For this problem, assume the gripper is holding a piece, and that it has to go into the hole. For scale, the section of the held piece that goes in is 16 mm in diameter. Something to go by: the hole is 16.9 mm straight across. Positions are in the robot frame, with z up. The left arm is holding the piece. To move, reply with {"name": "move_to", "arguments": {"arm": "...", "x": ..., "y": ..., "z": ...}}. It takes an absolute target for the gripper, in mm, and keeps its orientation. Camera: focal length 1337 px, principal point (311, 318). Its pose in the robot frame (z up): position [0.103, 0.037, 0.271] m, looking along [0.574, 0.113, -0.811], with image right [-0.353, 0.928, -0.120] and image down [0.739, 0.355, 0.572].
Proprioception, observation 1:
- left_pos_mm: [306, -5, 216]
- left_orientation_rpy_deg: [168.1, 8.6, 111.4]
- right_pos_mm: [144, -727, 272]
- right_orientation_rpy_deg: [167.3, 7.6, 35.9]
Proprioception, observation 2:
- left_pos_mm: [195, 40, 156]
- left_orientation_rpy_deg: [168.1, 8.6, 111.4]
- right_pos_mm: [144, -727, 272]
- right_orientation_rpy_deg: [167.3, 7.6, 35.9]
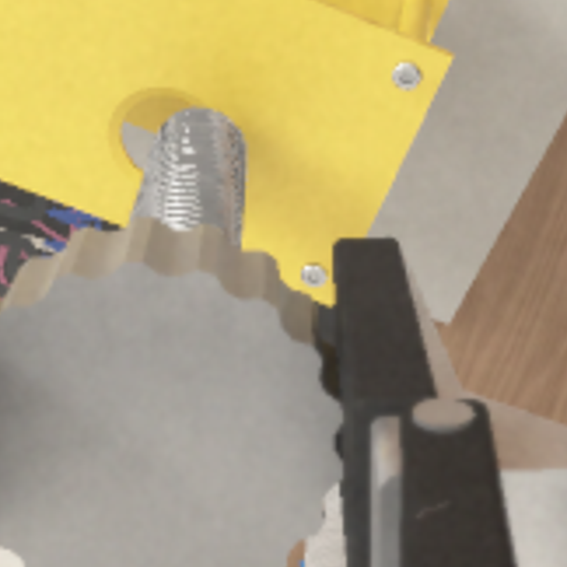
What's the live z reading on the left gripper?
156
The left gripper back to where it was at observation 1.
{"name": "move_to", "arguments": {"arm": "left", "x": 306, "y": -5, "z": 216}}
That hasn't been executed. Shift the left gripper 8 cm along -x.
{"name": "move_to", "arguments": {"arm": "left", "x": 115, "y": 40, "z": 156}}
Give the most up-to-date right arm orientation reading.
[167.3, 7.6, 35.9]
